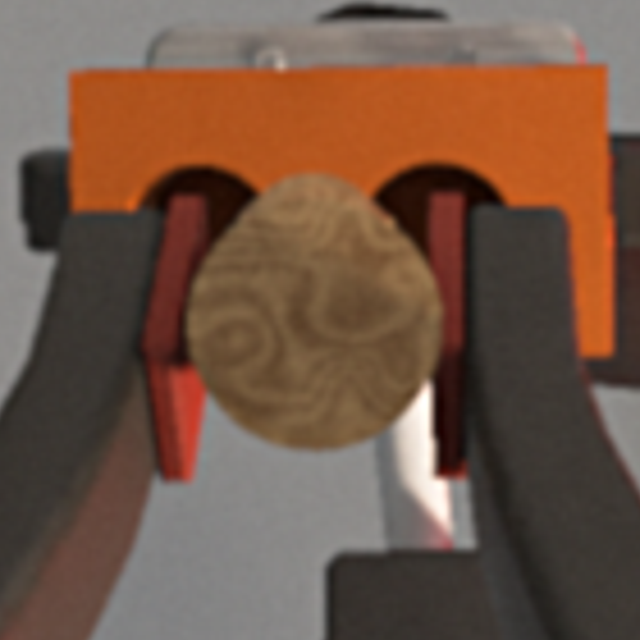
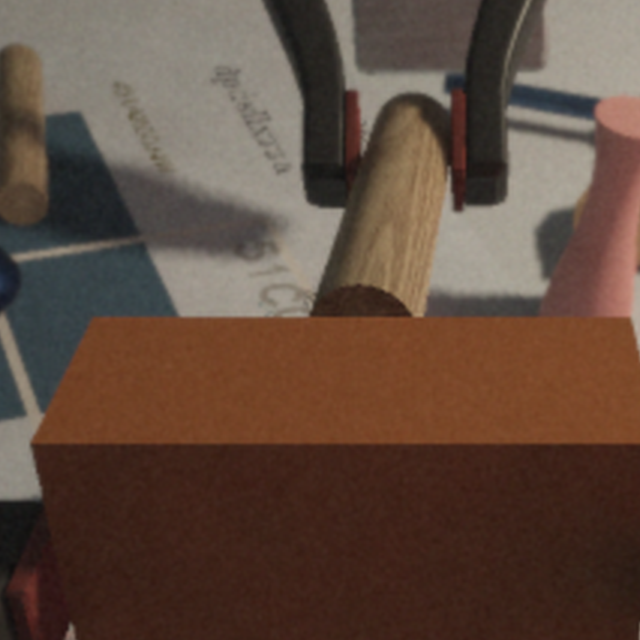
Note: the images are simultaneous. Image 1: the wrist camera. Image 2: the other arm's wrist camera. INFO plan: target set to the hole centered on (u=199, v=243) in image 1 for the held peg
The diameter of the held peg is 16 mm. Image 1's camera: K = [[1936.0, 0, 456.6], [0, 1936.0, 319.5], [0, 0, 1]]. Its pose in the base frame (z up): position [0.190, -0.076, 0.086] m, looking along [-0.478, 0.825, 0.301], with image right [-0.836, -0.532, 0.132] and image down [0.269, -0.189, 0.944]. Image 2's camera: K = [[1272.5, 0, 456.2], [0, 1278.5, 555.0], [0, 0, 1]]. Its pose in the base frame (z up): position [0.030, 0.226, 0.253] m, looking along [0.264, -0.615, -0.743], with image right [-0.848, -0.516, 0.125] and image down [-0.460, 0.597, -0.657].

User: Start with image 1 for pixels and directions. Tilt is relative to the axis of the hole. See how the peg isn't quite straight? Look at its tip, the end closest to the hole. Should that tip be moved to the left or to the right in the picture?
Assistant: Right
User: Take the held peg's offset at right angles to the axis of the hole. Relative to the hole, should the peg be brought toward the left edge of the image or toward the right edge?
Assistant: It should be brought toward the left edge.
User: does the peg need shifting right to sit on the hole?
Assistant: no
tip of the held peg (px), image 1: (313, 247)
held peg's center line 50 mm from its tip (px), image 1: (314, 282)
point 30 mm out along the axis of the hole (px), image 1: (166, 261)
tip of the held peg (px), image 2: (362, 337)
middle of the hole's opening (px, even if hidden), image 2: (232, 417)
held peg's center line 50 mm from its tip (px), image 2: (396, 204)
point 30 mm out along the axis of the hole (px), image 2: (261, 309)
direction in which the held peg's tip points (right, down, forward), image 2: [-0.06, 0.59, -0.80]
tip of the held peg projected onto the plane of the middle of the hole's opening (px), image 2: (351, 423)
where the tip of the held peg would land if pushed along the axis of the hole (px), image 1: (324, 234)
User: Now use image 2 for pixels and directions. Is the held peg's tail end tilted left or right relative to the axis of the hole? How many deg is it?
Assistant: right, 3.2°
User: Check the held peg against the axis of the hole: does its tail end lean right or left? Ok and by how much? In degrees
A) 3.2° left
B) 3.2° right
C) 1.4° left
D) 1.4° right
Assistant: B
